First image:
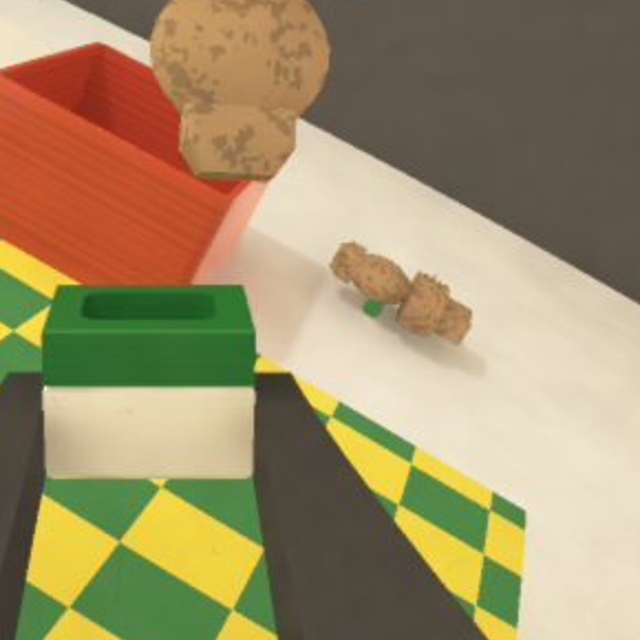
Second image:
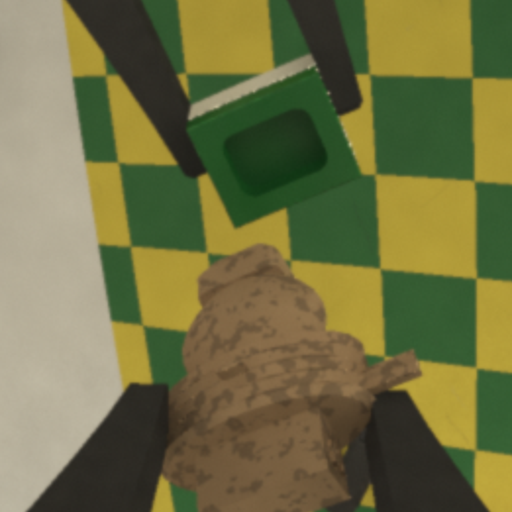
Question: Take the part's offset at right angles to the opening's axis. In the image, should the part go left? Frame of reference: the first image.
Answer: Yes
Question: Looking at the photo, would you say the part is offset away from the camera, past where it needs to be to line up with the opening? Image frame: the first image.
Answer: Yes
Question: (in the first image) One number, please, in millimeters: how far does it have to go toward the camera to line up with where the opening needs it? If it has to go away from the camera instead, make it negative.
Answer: +15.8 mm
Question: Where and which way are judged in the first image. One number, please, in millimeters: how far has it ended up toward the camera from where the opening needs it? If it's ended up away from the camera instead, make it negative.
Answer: -15.8 mm
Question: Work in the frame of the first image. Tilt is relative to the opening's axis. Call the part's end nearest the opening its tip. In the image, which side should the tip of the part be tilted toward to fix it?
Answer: Right
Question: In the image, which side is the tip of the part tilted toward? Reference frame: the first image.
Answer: Left
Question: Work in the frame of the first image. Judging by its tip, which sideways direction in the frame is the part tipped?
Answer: Left
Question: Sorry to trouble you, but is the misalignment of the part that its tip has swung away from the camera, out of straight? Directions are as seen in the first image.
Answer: No
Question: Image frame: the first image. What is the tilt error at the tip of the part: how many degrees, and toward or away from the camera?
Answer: 17° toward the camera
